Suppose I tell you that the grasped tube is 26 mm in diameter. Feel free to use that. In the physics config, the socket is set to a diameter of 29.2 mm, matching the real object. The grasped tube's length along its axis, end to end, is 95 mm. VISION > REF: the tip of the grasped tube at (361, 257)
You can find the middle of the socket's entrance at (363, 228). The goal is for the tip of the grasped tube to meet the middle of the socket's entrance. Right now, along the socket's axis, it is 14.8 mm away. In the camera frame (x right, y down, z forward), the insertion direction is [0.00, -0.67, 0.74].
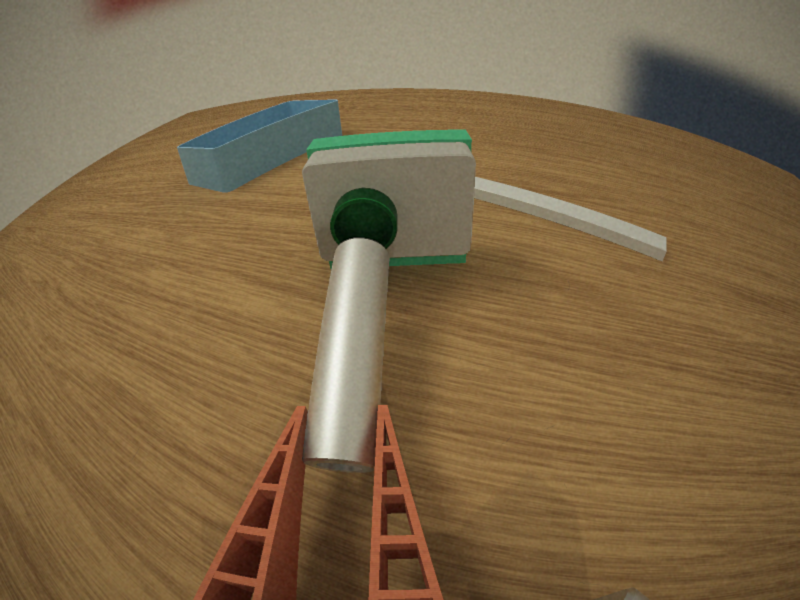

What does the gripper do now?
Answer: Swing the grasped tube's tail end 12° closer to the camera, pivoting on its tip. Shift the grasped tube 1 mm left and 7 mm closer to the camera. Then slide it straight in.
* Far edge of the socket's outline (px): (359, 252)
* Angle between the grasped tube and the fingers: 17°
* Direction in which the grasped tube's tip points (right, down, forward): [0.03, -0.82, 0.58]
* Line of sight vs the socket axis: 31°
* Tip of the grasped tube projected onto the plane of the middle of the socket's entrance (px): (364, 240)
